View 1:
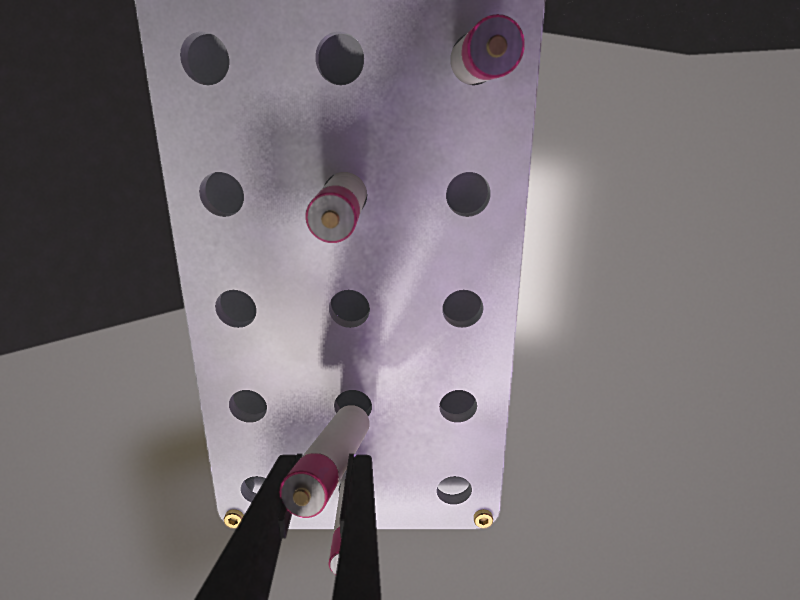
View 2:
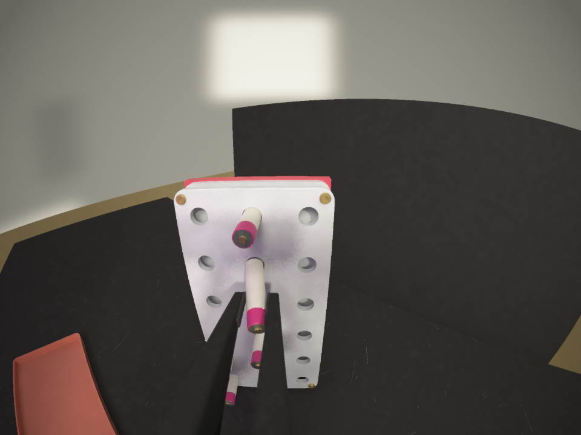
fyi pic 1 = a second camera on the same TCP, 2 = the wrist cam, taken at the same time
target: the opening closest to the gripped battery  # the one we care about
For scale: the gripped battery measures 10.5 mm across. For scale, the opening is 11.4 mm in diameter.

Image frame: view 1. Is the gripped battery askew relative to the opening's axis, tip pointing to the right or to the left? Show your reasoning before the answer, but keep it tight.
Tip at x=352, y=422
30 mm back along its center line: x=322, y=466
If it were straight, that would be at x=341, y=495
The difference has a component of 23.1 px to the left
At about 4.21 px/mm, that's 23.1 / 4.21 = 5.5 mm
Its tail end leans asin(5.5 / 30) = 11° that way, so its tip points to the right
Answer: right
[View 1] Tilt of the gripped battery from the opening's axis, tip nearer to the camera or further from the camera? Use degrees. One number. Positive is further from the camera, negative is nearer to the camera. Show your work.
Tip at x=352, y=422
30 mm back along its center line: x=322, y=466
If it were straight, that would be at x=341, y=495
The difference has a component of 22.2 px nearer to the camera
At about 3.38 px/mm, that's 22.2 / 3.38 = 6.6 mm
Its tail end leans asin(6.6 / 30) = 13° that way, so its tip points further from the camera
Answer: 13
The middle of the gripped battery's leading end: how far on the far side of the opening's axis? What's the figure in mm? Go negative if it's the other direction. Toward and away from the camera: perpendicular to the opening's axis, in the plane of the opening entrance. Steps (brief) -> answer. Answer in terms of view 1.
View 1: tip at x=352, y=422, opening at x=353, y=406
View 2: tip at x=254, y=264, opening at x=255, y=264
Let g be the gap along the axis, d the offset away from view 1's camera, and s the offset to the right in view 1
s ≈ 0.5 mm
In view 1 it looks 4.5 mm out along the axis: 0.55 g + 0.84 d = 4.5
In view 2 it looks 0.0 mm out along the axis: 0.54 g - 0.84 d + 0.09 s = 0.0
Solving: g = 4.1 mm, d = 2.7 mm
Answer: 2.7
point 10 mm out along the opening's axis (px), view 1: x=350, y=426
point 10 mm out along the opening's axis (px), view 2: x=253, y=273
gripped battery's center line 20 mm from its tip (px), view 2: x=255, y=290
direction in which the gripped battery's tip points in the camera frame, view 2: [-0.15, -0.57, 0.81]
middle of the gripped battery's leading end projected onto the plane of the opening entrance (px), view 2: x=254, y=261
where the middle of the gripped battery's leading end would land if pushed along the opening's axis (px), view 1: x=353, y=414
